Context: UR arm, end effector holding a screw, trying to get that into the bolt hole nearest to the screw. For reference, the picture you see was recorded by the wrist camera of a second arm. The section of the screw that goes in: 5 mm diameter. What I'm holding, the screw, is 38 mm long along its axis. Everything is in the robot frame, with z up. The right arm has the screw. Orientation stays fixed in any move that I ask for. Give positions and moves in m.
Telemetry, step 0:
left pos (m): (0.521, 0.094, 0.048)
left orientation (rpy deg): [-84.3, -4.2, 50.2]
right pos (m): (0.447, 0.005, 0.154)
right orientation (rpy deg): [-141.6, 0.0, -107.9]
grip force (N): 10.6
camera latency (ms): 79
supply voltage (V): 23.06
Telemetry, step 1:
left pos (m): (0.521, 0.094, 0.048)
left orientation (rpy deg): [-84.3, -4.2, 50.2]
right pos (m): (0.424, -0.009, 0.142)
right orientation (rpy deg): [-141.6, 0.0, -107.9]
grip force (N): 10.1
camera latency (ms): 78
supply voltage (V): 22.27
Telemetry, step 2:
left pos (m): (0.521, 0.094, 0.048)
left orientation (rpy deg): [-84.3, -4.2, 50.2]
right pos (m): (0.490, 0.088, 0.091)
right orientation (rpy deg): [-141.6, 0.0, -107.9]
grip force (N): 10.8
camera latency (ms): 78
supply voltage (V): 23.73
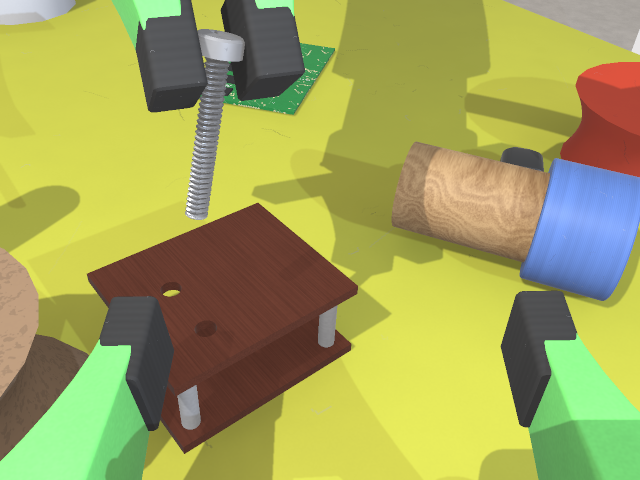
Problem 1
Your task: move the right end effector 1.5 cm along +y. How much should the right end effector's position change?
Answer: (0.000, 0.015, 0.000)
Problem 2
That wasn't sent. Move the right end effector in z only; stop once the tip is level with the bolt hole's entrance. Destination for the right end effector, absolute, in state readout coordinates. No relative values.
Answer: (0.490, 0.088, 0.053)
